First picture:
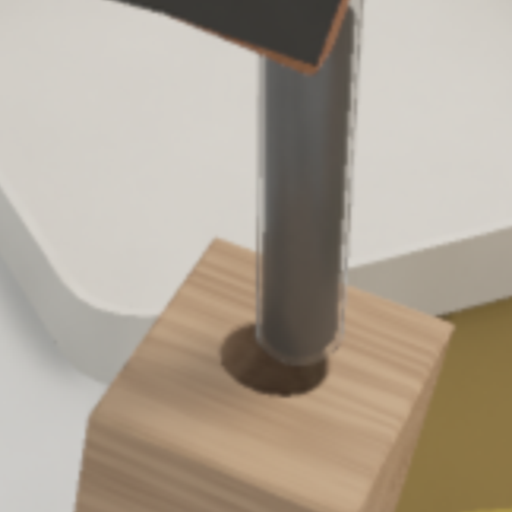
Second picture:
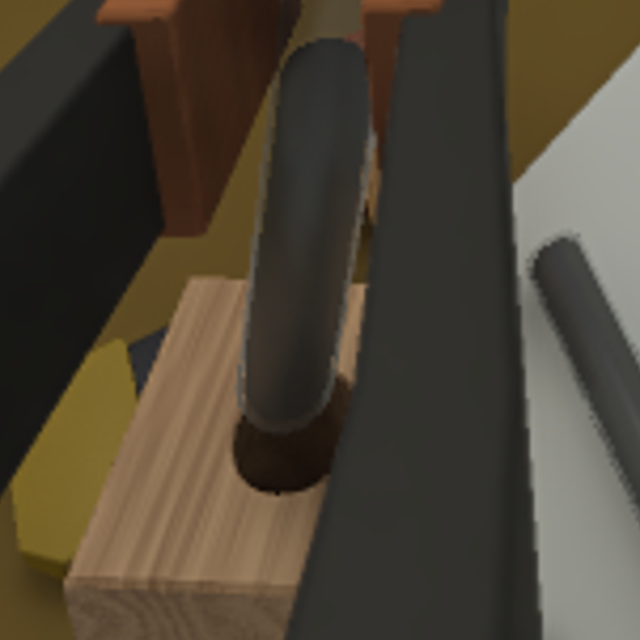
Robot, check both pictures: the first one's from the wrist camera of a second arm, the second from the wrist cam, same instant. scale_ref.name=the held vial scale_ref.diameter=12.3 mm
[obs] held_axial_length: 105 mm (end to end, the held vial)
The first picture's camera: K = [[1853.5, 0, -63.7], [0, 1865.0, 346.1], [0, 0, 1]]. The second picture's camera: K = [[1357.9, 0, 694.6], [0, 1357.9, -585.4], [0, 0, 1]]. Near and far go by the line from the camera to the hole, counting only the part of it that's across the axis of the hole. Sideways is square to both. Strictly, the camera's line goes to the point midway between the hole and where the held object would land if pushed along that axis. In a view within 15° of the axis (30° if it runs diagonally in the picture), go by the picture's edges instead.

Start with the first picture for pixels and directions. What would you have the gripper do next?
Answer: Tilt the held vial's rear end 8 degrees to the right and 11 degrees further from the camera, pivoting on its leading end. Move the held vial 0.0027 m to the left and 0.0012 m nearer to the camera. Then slide it straight in.

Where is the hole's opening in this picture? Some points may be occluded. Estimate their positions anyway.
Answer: [274, 357]

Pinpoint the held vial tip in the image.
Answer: [299, 335]

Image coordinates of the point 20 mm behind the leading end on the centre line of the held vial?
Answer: [302, 240]

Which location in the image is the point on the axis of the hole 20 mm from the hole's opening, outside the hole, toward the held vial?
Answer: [299, 249]

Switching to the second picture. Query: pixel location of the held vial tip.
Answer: [285, 385]

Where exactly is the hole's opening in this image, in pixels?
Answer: [295, 427]

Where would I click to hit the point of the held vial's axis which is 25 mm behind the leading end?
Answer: [302, 265]

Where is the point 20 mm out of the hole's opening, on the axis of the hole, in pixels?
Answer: [279, 316]

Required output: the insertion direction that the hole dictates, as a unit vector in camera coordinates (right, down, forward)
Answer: [0.00, 0.94, 0.34]

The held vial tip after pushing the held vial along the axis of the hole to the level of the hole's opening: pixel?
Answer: [288, 407]

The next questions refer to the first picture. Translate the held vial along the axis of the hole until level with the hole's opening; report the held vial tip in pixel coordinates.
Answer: [294, 356]
